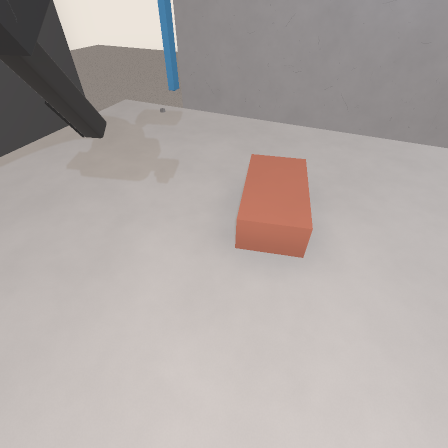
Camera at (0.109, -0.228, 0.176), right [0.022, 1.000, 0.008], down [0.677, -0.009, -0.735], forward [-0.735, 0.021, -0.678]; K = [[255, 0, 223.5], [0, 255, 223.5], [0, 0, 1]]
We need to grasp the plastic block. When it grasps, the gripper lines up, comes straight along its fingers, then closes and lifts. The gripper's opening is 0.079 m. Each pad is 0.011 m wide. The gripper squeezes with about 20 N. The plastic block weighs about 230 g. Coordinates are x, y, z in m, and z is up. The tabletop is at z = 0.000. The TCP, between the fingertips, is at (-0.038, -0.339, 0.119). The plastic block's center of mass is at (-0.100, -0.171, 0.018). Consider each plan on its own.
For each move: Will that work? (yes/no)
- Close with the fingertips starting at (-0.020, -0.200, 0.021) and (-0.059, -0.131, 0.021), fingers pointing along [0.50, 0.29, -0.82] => no
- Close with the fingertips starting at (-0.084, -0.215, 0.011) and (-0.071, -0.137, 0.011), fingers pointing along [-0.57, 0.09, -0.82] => yes
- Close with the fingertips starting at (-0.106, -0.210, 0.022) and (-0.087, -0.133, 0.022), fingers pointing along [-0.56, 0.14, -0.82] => yes
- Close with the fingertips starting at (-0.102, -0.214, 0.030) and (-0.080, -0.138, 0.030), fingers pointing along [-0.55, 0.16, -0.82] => yes
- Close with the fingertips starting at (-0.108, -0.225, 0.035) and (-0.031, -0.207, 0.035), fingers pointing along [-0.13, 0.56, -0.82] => no
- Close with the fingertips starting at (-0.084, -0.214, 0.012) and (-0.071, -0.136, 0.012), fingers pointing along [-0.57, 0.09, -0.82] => yes
